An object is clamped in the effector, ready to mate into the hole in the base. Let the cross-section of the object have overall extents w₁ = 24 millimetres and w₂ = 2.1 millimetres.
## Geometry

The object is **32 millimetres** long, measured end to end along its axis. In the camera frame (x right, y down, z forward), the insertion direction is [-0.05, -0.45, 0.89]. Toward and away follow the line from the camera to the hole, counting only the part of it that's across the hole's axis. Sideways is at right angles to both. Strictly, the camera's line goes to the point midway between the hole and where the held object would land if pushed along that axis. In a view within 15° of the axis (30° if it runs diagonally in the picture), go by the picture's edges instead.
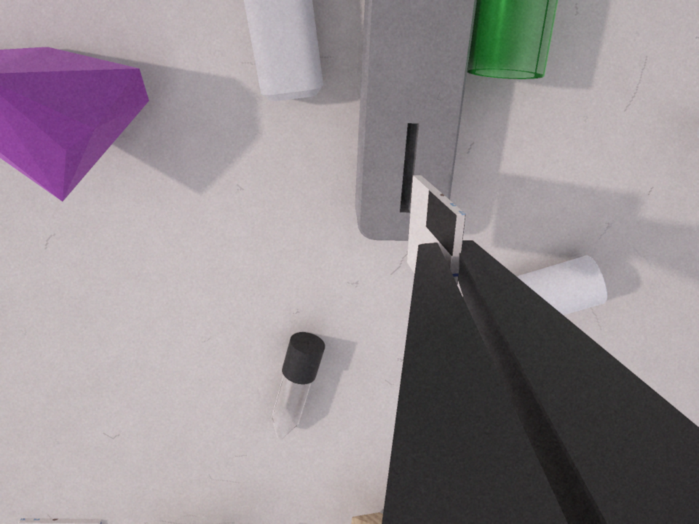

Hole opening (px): (409, 169)
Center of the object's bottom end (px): (413, 219)
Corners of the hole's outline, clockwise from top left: (407, 123), (419, 123), (410, 212), (399, 212)
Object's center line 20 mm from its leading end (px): (437, 247)
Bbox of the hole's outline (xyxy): [399, 123, 419, 212]
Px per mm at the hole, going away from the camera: 3.5
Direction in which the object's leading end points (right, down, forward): [-0.16, -0.39, 0.91]
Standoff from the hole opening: 9.5 mm
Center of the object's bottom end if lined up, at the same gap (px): (414, 180)
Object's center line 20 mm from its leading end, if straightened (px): (426, 253)
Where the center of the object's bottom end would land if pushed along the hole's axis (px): (408, 206)
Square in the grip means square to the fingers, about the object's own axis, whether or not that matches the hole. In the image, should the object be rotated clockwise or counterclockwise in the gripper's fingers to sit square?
counterclockwise
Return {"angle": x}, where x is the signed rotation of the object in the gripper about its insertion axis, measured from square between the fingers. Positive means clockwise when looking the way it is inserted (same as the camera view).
{"angle": 6}
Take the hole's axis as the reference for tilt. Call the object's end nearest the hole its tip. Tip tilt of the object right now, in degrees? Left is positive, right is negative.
+8°
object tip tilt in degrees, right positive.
-8
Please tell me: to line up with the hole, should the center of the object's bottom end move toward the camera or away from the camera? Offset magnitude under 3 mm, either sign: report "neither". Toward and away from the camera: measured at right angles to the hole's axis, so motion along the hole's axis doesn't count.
Toward
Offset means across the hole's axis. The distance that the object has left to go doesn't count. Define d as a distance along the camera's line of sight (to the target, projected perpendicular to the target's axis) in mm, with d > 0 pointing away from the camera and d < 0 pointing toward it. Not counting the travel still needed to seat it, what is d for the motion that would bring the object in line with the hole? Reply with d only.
-10.0
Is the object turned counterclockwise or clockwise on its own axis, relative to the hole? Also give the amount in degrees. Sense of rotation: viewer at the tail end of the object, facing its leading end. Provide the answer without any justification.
Counterclockwise, 1°
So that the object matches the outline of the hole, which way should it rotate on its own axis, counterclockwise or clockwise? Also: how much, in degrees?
Clockwise, 1°
